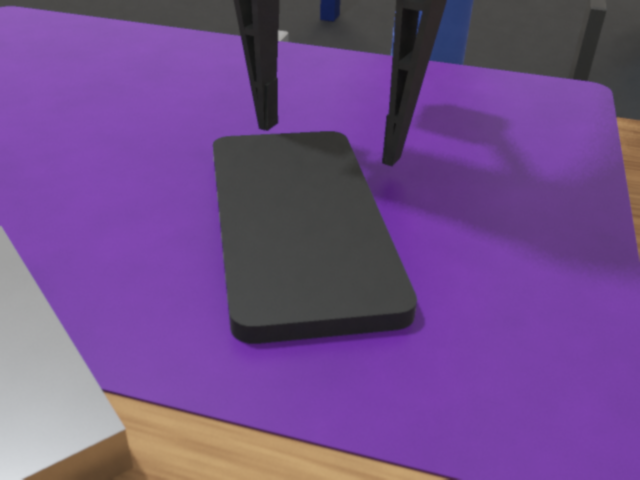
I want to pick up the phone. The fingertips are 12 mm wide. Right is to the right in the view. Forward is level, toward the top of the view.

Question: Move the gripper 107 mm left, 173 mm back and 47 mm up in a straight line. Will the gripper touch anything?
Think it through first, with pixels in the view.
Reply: Path of the gripper's tip: (327, 142) to (2, 255)
Height above the table: 8 mm to 55 mm
Nothing is in the way.
Answer: No.
